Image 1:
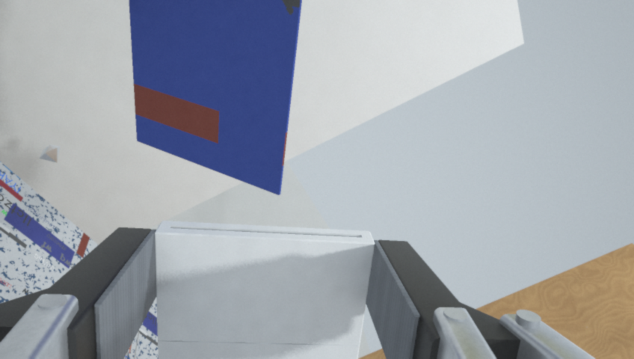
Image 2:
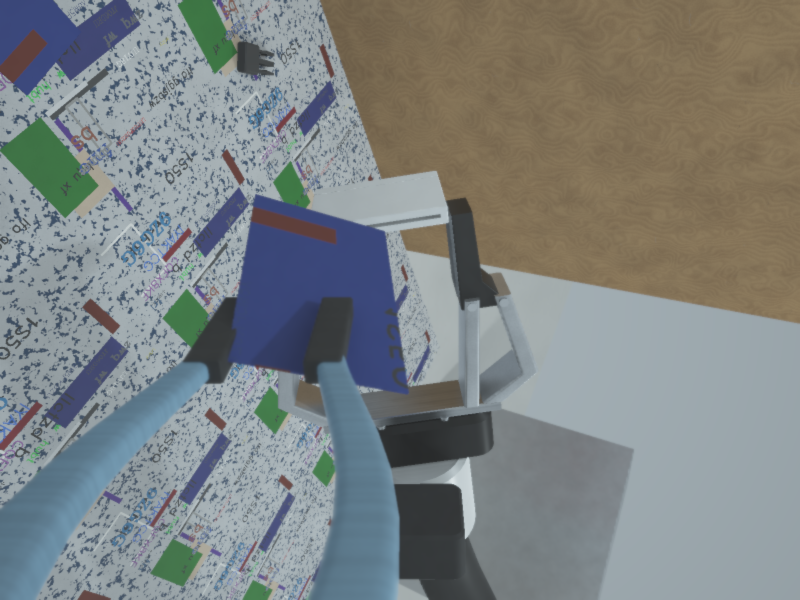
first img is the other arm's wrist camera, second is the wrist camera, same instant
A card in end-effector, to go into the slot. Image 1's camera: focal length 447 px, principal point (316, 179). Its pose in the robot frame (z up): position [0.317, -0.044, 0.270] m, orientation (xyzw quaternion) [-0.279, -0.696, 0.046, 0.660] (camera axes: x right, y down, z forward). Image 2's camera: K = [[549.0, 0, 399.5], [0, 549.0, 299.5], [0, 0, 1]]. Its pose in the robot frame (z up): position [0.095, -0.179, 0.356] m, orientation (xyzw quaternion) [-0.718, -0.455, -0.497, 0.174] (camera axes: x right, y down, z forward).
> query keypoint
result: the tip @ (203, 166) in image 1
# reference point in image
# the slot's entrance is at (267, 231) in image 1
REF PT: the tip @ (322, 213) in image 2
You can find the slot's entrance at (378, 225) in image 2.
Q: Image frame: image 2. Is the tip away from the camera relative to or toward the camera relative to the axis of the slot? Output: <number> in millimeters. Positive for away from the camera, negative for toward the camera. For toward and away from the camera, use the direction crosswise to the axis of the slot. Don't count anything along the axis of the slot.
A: -10.1
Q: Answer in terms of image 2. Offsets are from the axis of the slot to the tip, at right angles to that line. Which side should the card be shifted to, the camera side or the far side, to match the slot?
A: The far side, 10.1 mm.
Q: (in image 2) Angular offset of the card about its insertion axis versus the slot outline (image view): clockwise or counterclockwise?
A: clockwise
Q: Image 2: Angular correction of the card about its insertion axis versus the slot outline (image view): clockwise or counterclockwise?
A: counterclockwise
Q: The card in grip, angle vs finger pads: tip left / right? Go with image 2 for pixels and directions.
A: left
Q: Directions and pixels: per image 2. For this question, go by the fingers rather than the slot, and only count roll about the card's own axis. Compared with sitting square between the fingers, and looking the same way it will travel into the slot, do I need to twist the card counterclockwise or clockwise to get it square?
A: counterclockwise
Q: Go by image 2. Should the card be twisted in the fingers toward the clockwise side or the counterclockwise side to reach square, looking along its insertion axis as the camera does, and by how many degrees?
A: the counterclockwise side, 22.8 degrees
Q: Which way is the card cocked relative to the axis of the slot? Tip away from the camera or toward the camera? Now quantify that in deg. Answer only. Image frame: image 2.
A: toward, 8.0°
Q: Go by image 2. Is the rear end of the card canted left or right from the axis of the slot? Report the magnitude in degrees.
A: right, 3.8°
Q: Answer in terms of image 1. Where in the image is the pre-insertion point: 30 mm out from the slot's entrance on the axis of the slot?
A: (274, 129)
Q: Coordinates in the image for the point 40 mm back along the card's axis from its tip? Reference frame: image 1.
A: (206, 30)
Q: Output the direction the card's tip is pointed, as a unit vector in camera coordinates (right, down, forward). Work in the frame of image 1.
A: [-0.13, 0.88, 0.46]
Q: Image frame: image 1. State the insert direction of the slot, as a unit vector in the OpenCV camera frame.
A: [-0.09, 0.94, 0.32]
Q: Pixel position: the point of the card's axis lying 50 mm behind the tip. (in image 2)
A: (322, 295)
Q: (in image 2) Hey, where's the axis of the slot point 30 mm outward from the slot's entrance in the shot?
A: (380, 259)
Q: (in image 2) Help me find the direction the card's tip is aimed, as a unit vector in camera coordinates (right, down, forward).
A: [-0.10, -0.66, 0.74]
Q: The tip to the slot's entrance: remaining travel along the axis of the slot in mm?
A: 13.4 mm
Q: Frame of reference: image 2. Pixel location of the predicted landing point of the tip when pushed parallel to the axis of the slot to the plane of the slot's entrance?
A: (324, 200)
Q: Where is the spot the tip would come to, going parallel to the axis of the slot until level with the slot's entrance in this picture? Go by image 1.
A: (203, 206)
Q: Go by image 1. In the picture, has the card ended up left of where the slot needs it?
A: Yes
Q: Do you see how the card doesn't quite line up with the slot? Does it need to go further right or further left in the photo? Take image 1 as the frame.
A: It needs to go further right.
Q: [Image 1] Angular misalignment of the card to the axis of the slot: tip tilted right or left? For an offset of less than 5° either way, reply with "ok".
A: ok
